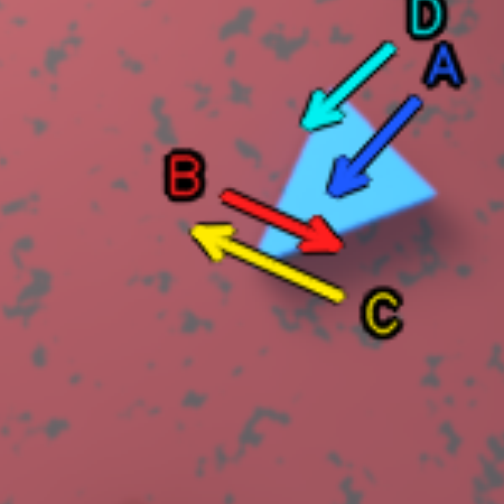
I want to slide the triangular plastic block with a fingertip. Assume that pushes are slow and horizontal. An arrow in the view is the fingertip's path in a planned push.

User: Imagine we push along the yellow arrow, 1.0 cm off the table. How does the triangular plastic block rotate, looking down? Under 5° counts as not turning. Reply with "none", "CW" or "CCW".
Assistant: CW

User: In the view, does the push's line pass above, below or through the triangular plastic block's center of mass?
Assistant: Below it

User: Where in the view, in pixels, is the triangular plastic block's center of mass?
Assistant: (340, 184)
